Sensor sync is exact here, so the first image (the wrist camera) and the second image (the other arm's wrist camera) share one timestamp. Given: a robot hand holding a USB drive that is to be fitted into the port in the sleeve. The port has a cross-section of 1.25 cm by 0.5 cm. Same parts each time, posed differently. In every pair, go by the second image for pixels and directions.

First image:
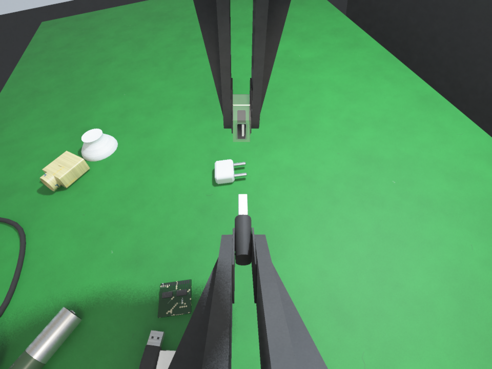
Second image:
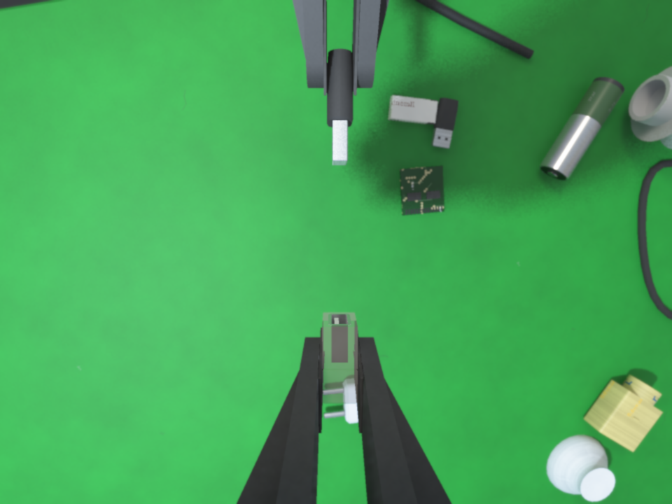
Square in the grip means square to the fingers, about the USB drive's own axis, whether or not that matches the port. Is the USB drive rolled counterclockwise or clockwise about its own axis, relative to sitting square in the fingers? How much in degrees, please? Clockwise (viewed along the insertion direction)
0 degrees

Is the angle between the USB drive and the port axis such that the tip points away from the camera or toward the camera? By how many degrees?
0 degrees

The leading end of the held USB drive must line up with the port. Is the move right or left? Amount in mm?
0.0 mm

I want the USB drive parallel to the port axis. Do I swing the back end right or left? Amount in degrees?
0 degrees

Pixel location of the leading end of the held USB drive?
(339, 163)

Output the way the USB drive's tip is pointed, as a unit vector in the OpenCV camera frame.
[0.00, 1.00, 0.08]

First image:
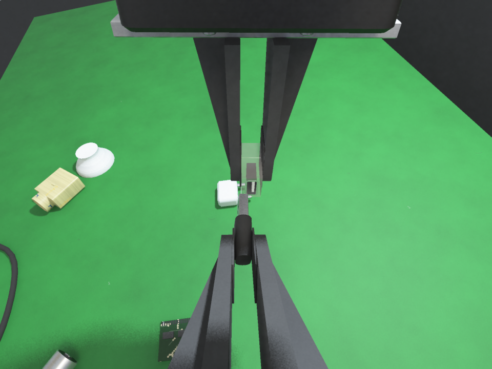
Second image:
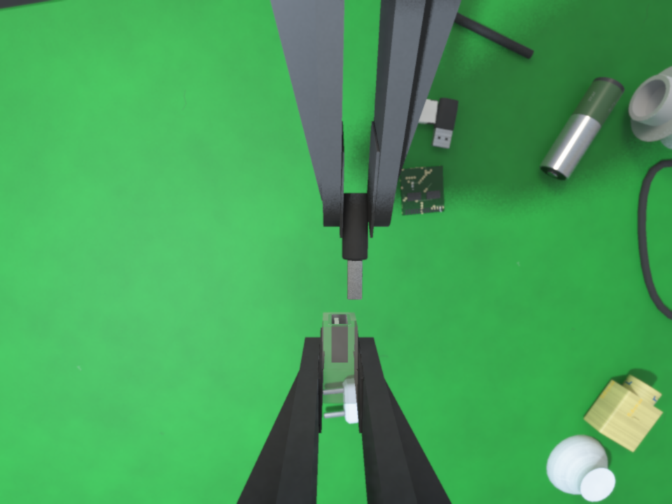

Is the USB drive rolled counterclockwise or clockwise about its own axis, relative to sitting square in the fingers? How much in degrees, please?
Clockwise, 4 degrees

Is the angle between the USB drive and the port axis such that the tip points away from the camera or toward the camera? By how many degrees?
0 degrees

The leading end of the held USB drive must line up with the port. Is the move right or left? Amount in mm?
Left, 4.9 mm

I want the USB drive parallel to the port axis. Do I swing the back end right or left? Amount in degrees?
0 degrees

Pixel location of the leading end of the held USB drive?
(355, 295)

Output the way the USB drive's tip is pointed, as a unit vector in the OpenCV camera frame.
[0.00, 1.00, 0.09]

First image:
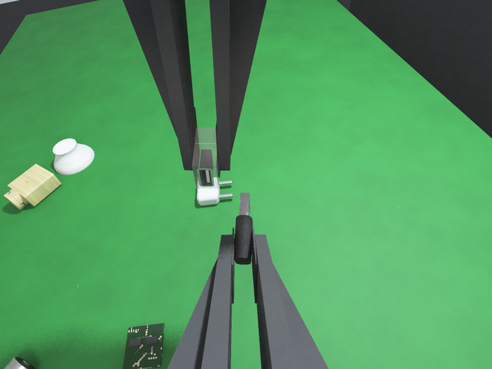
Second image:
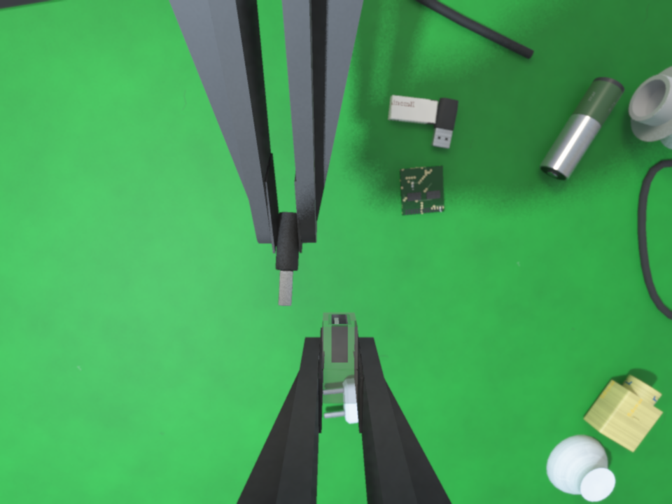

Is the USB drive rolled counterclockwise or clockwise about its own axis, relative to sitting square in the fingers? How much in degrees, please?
Counterclockwise, 5 degrees

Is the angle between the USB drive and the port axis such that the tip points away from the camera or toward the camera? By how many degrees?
Toward, 6 degrees

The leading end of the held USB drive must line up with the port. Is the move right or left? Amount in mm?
Right, 18.1 mm

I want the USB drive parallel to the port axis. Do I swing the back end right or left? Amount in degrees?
Left, 3 degrees

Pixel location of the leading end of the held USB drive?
(285, 304)

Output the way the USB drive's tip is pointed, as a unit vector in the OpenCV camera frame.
[-0.05, 1.00, -0.03]

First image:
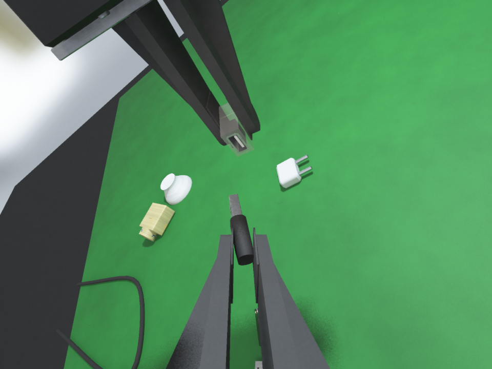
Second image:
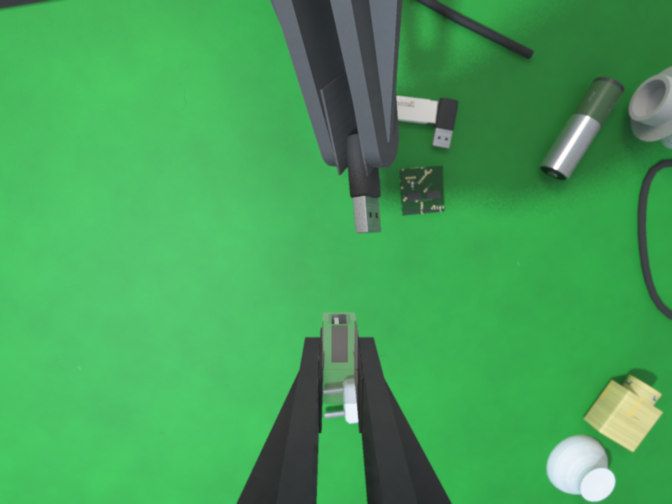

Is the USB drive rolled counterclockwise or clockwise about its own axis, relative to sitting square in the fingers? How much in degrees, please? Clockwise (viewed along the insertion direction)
0 degrees

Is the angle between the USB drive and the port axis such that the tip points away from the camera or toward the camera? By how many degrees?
Toward, 5 degrees

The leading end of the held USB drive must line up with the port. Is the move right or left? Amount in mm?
Left, 9.5 mm

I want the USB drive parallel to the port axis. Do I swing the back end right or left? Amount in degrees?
Right, 5 degrees

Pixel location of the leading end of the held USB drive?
(368, 232)

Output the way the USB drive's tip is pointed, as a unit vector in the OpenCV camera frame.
[0.08, 1.00, -0.01]

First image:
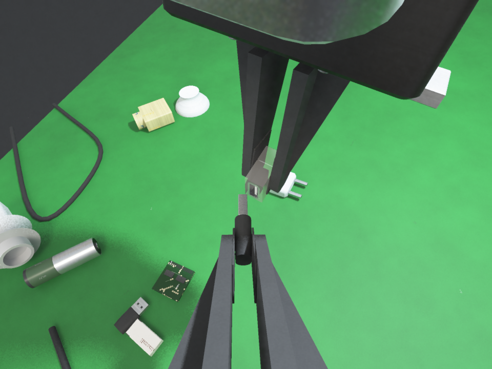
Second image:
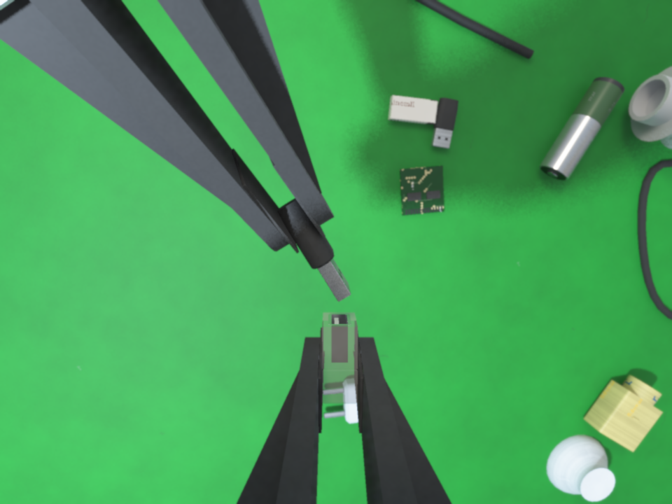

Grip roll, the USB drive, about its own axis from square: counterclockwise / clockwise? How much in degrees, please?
0 degrees

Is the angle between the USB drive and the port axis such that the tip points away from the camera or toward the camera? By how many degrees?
Away, 9 degrees

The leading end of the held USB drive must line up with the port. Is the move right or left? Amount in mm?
Left, 1.3 mm

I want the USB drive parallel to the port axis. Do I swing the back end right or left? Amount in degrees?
Right, 31 degrees

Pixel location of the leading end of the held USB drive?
(343, 292)

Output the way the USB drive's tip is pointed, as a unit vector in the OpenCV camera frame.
[0.51, 0.84, 0.19]
